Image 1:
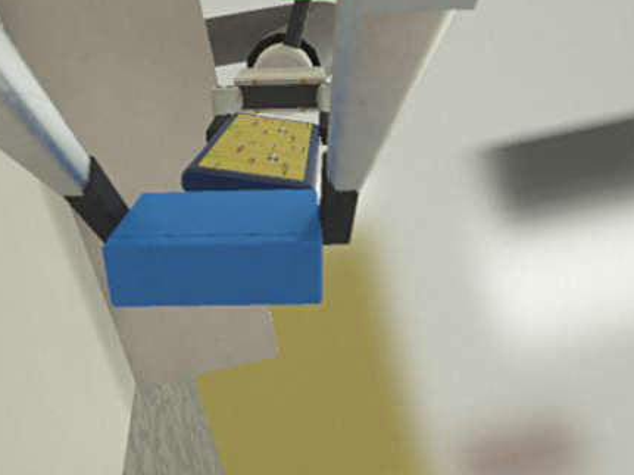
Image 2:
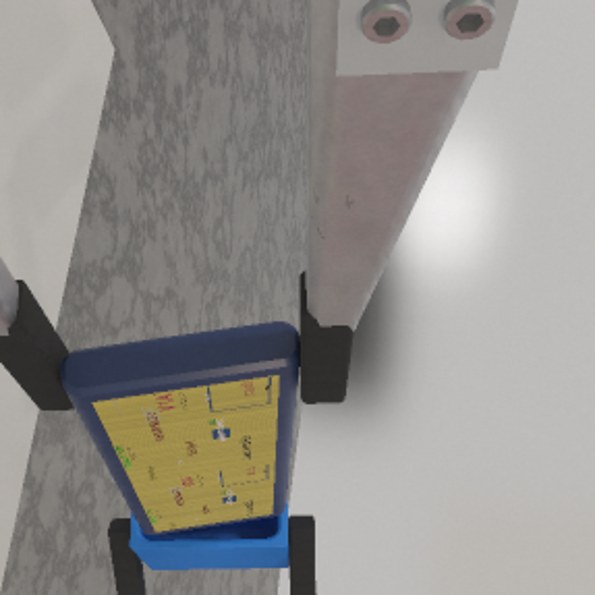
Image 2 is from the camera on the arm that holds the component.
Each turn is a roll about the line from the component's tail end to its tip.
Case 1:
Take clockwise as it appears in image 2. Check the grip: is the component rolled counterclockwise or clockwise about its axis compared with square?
counterclockwise

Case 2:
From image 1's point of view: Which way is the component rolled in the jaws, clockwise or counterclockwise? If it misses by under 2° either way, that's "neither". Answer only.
clockwise

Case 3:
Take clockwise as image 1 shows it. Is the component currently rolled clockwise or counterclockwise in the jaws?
clockwise
